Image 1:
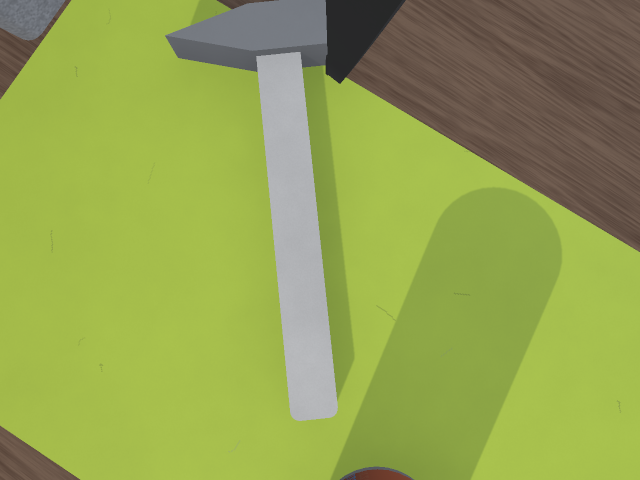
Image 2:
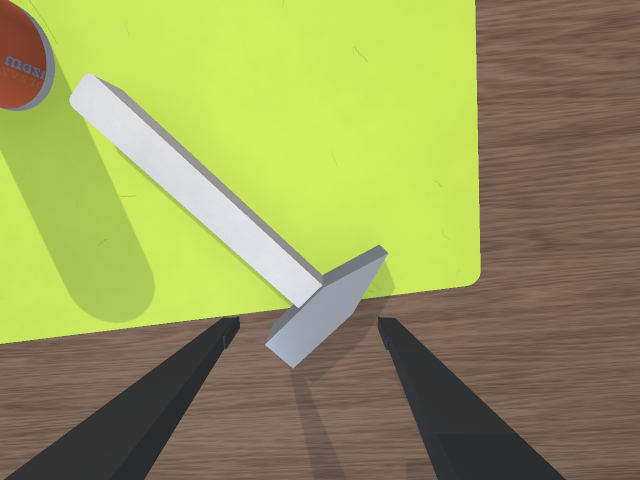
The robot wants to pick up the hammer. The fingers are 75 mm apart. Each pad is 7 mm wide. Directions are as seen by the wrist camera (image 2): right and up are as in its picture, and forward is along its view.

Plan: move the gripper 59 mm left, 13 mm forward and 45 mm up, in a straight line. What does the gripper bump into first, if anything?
Nothing
